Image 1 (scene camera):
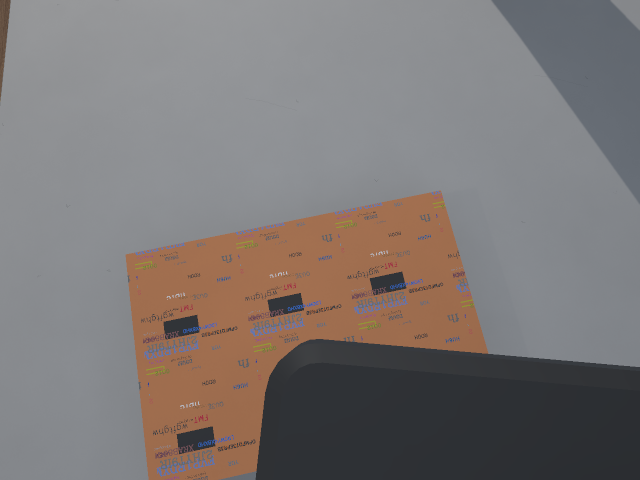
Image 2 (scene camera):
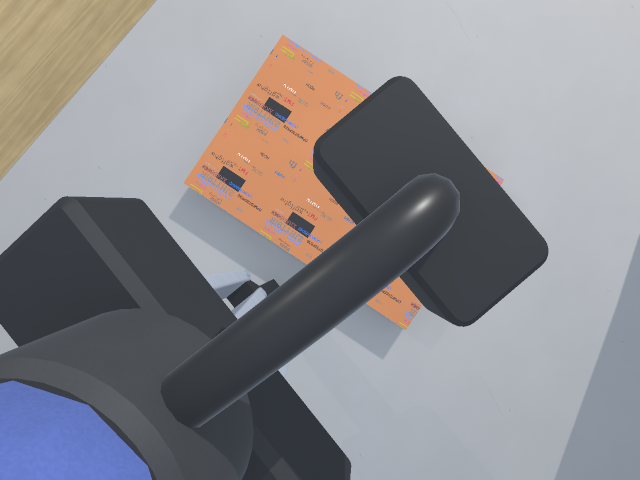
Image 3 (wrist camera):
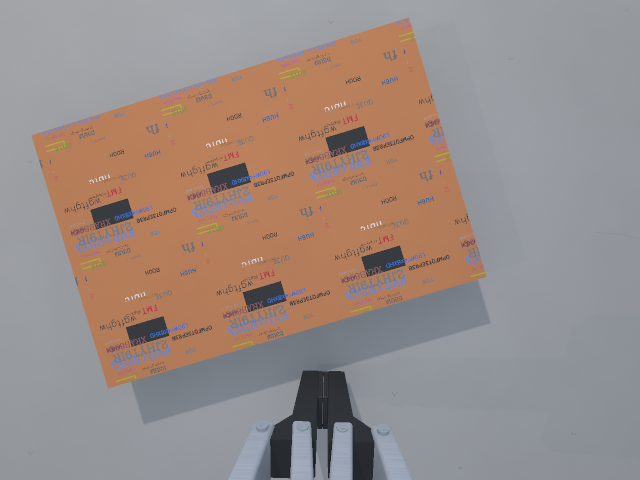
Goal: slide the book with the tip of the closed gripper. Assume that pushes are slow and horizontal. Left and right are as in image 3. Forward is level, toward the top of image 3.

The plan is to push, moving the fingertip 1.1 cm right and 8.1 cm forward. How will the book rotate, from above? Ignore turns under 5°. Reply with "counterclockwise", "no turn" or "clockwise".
counterclockwise

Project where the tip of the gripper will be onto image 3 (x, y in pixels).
(346, 224)

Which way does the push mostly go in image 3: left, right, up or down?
up

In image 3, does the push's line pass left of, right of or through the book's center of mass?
Right of it
